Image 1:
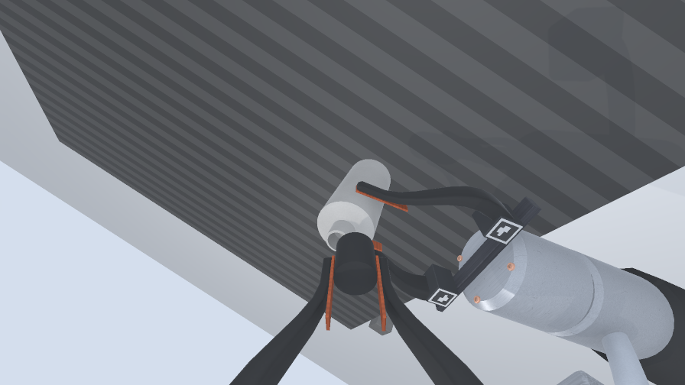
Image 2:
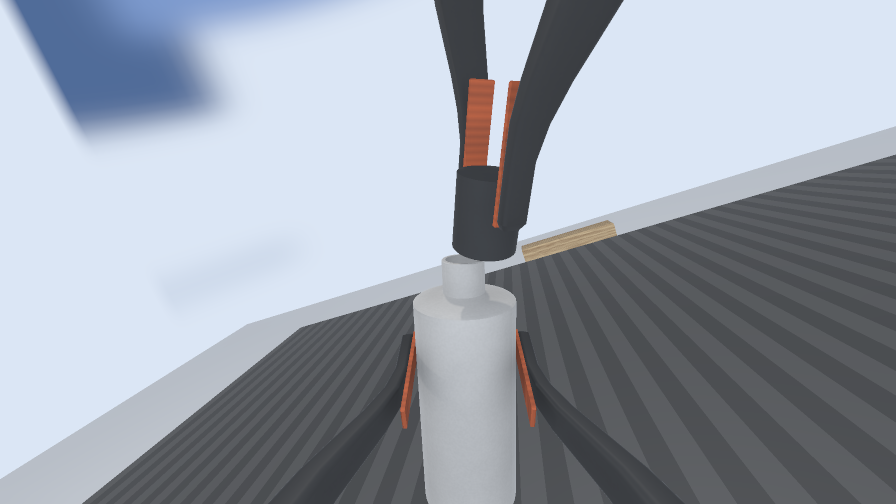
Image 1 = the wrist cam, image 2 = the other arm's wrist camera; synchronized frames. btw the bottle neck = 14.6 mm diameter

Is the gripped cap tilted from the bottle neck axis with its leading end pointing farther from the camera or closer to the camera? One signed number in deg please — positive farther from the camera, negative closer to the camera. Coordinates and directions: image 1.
5

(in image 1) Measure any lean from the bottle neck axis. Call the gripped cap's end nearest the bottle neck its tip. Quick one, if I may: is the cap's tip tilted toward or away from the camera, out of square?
Away

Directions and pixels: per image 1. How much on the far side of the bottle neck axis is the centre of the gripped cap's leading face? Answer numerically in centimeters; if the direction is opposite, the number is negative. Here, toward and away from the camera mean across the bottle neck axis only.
-0.60

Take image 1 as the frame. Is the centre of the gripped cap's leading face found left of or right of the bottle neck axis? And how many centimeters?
Right, 0.96 cm

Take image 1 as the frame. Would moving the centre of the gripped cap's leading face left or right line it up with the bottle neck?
Left

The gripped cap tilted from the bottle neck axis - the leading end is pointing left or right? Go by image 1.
Left

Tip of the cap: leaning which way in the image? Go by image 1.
Left

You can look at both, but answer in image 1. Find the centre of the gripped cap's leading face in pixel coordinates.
(355, 247)

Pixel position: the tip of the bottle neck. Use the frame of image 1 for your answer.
(337, 241)

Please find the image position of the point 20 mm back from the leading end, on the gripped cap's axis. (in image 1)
(355, 274)

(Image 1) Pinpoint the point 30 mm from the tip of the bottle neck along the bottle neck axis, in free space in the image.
(319, 279)

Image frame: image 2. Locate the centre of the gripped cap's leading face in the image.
(483, 247)

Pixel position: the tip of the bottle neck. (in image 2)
(462, 258)

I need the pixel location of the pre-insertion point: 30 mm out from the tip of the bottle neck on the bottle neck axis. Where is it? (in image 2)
(459, 167)

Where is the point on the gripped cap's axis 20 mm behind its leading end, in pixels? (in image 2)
(490, 183)

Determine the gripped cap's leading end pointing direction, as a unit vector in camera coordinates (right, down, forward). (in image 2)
[-0.05, 0.90, 0.43]

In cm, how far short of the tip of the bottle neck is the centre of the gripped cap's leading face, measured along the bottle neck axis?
0.58 cm

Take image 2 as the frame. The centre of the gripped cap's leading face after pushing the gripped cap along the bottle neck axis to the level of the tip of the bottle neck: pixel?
(484, 265)

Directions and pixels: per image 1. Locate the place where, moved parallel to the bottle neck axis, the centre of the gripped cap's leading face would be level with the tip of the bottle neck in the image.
(357, 241)

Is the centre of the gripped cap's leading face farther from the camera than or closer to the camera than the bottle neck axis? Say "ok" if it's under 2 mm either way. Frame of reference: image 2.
Closer
